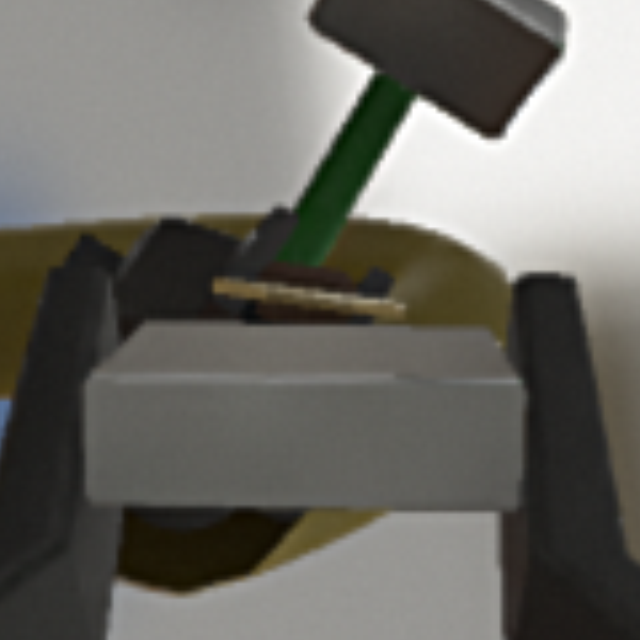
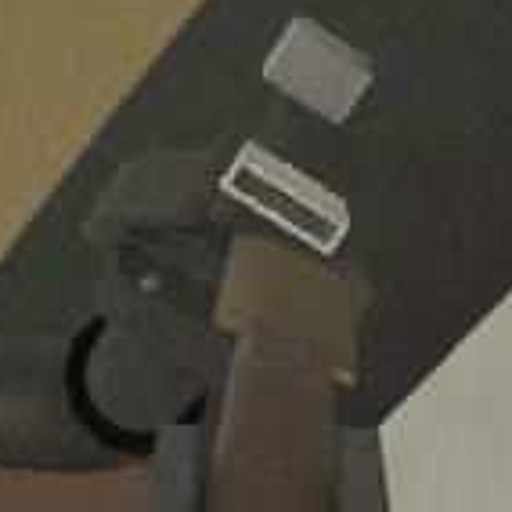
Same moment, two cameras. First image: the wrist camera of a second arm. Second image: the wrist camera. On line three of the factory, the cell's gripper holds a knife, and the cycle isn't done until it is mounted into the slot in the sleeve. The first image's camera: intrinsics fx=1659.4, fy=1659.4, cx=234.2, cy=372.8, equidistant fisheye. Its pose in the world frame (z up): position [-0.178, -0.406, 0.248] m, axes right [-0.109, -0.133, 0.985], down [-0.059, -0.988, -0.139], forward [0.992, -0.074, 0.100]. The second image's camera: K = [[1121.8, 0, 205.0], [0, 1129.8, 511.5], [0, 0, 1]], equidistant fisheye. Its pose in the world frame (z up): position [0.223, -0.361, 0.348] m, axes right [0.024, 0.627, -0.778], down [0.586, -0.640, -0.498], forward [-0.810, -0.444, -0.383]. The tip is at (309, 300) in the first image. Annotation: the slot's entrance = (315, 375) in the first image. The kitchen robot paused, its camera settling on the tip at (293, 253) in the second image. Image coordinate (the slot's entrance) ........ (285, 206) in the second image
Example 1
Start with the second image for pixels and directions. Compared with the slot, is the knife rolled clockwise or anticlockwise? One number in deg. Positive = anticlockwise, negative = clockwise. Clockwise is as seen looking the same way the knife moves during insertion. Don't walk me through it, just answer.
7
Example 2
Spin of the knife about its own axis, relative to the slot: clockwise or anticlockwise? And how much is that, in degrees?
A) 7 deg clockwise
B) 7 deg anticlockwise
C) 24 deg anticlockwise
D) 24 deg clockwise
B
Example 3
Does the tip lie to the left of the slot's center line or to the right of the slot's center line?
Right
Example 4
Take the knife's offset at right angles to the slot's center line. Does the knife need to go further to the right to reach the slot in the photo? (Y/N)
N
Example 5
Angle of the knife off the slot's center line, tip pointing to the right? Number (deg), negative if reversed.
1
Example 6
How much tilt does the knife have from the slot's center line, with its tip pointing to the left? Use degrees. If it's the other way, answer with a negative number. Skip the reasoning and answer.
-1
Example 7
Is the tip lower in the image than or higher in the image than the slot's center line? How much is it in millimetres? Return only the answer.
Lower, 0.1 mm
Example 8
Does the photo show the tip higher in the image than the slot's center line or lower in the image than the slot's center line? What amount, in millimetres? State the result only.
Lower, 0.1 mm
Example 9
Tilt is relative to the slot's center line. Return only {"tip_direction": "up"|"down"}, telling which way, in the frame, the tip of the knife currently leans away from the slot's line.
{"tip_direction": "up"}
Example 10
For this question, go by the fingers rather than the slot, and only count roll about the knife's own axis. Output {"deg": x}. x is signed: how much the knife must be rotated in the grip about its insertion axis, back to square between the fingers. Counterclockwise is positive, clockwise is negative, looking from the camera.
{"deg": 25}
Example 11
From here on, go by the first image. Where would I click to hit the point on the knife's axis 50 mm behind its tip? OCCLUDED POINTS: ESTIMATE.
(305, 295)
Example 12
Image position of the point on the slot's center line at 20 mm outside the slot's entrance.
(321, 345)
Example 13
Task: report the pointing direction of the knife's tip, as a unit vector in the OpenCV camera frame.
[-0.03, 0.06, -1.00]
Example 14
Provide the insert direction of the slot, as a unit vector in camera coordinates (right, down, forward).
[-0.08, 0.15, -0.99]
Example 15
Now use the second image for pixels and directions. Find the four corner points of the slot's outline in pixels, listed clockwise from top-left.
(242, 166), (339, 227), (327, 245), (230, 184)
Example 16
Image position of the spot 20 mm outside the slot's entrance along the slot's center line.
(283, 221)
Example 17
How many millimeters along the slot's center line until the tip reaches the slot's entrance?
Hard to tell from this far: about 30 to 58 mm. A closer look would settle it.
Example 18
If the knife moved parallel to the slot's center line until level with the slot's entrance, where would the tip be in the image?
(295, 206)
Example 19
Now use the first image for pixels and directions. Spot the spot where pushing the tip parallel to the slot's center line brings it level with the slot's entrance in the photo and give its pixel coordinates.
(291, 361)
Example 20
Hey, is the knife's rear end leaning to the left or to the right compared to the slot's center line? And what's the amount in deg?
Left, 2 deg
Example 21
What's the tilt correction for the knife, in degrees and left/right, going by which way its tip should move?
2° left
